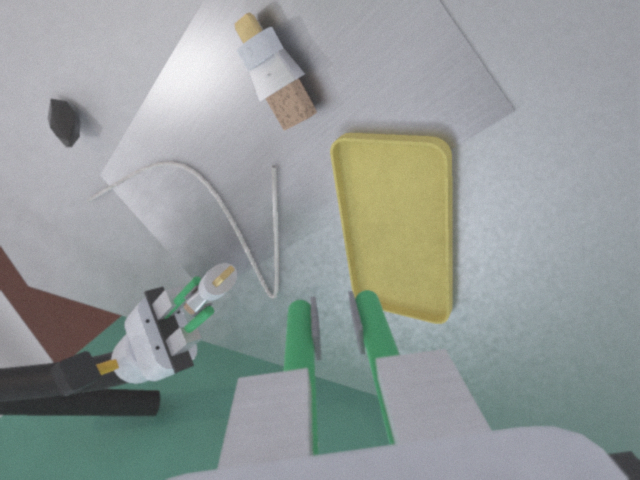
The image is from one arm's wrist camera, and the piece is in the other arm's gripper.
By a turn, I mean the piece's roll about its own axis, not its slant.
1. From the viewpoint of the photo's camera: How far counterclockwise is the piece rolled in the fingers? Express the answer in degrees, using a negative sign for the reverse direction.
25
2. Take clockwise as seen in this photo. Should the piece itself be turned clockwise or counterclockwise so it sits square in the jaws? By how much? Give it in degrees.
clockwise, 25°
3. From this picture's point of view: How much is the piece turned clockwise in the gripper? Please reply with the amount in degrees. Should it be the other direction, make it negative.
-25
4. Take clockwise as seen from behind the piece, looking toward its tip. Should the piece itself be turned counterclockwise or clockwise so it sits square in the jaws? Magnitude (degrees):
counterclockwise, 25°
